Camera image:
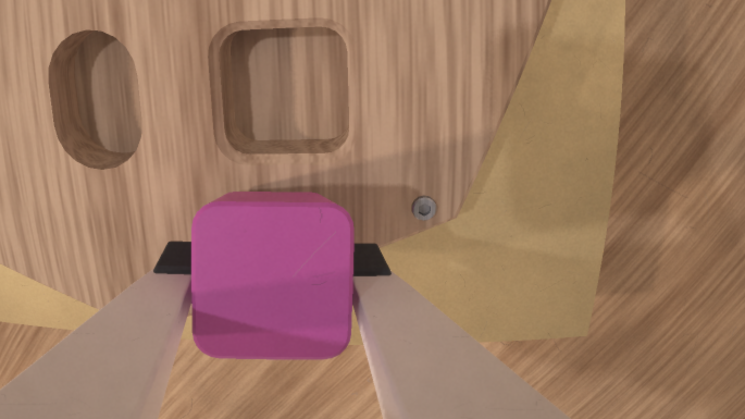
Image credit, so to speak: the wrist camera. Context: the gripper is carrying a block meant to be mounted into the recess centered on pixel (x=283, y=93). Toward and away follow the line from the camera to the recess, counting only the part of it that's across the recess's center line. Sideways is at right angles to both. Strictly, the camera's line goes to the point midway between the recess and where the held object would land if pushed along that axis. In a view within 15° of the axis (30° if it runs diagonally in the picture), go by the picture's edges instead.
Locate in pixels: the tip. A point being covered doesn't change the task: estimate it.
[272, 248]

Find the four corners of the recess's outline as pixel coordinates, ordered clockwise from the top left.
[215, 32], [346, 26], [349, 155], [224, 157]

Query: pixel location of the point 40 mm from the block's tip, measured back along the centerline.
[272, 283]

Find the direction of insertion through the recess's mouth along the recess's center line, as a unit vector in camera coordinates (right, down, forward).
[0.14, -0.29, 0.95]

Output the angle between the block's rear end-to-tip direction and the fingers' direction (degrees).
12°

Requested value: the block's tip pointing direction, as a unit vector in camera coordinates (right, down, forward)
[0.00, 0.02, 1.00]

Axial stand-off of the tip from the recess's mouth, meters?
Unclear when looking along the axis: roughly 0.0000 to 0.0110 m. A side view would settle it.

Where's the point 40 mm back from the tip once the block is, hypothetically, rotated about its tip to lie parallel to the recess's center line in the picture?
[239, 352]

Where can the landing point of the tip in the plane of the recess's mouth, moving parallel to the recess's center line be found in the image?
[276, 237]

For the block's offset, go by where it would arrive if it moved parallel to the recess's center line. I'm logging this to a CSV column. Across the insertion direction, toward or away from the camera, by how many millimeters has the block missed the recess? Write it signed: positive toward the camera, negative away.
-31.8

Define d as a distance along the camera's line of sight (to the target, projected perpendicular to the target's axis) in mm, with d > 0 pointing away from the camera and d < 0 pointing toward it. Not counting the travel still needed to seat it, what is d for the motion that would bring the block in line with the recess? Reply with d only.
-31.8

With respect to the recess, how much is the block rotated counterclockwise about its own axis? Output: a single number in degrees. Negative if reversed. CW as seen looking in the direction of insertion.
-2

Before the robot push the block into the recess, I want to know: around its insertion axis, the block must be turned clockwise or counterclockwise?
Counterclockwise

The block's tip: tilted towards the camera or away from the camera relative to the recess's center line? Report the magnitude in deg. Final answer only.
Away, 19°
